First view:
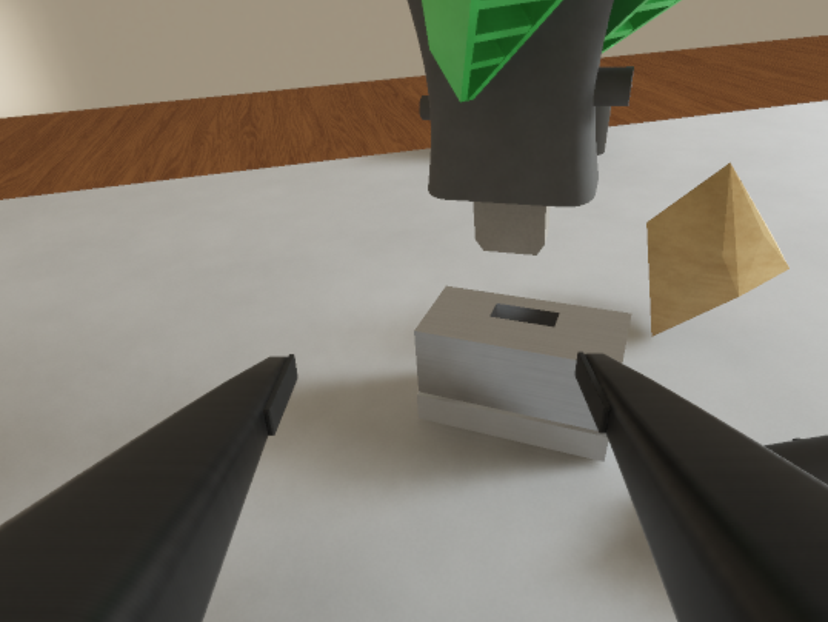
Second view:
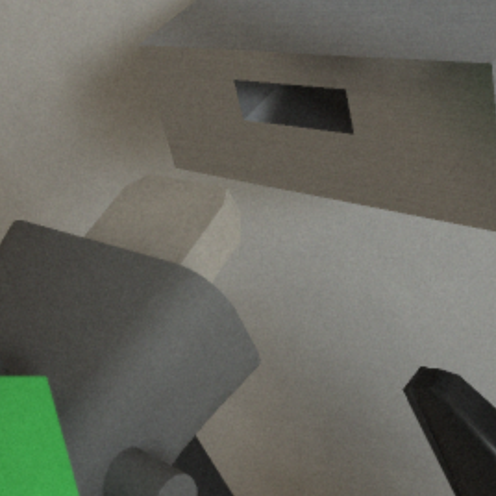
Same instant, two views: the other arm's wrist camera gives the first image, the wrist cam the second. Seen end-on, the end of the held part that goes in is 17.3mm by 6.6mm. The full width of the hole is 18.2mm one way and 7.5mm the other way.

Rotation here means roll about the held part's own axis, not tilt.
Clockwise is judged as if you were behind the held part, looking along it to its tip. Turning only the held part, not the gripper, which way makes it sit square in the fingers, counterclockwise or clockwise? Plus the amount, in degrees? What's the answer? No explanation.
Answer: Clockwise, 32.1°
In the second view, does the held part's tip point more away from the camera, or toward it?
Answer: Away
